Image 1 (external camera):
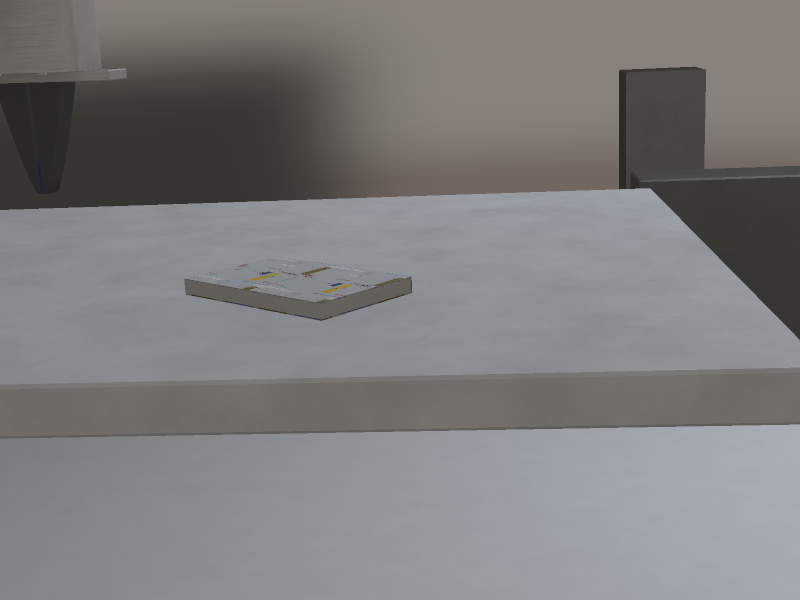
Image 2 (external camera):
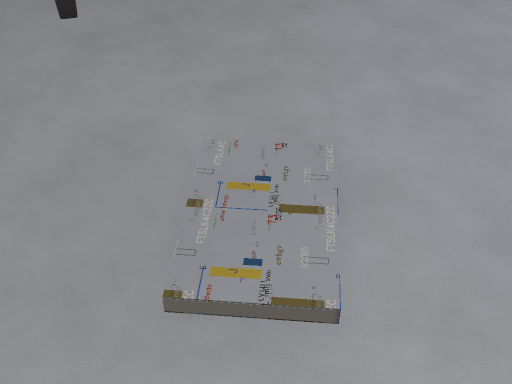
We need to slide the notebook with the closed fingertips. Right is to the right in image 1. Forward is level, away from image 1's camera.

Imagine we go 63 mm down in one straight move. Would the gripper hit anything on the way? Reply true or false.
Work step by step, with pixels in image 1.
Path of the gripper's tip: (47, 192) to (59, 289)
Height above the table: 80 mm to 18 mm
Nothing is in the way.
Answer: false
